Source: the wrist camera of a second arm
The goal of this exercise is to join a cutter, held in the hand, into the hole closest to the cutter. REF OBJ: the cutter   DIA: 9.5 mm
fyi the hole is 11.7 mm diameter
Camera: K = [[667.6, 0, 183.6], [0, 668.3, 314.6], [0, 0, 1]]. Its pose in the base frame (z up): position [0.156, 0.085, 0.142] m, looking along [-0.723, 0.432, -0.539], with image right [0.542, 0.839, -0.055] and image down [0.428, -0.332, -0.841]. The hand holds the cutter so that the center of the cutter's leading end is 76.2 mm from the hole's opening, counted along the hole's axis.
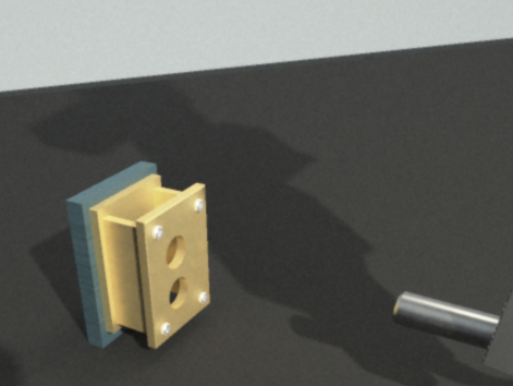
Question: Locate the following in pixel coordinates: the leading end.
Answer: [397, 306]
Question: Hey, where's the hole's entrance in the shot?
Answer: [176, 252]
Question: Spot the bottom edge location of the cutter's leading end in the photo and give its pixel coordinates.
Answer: [393, 319]
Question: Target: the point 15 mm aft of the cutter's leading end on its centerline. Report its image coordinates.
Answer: [451, 321]
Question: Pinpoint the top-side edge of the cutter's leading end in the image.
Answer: [401, 293]
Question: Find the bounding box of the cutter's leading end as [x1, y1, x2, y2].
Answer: [392, 293, 401, 319]
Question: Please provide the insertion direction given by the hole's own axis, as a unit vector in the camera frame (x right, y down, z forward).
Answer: [-0.83, -0.27, 0.50]
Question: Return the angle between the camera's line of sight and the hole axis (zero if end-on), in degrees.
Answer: 58
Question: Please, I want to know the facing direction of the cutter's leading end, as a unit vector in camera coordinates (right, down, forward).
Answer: [-0.86, -0.28, 0.44]
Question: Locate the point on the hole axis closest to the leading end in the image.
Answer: [395, 310]
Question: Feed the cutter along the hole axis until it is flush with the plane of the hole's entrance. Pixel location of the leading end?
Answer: [178, 249]
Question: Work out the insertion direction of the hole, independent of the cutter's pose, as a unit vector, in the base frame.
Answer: [-0.92, -0.39, 0.00]
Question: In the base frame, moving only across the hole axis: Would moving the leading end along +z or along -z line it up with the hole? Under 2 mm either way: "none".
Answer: none
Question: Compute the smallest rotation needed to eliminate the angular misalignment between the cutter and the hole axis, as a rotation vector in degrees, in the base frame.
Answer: [1, -2, -3]
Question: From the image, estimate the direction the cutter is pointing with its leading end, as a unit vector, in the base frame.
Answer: [-0.90, -0.44, 0.05]
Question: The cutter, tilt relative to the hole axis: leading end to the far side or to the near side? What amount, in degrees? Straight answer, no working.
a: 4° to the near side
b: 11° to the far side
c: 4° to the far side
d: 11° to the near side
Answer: a
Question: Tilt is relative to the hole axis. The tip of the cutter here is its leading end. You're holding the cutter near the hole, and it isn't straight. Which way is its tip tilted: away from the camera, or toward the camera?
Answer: toward
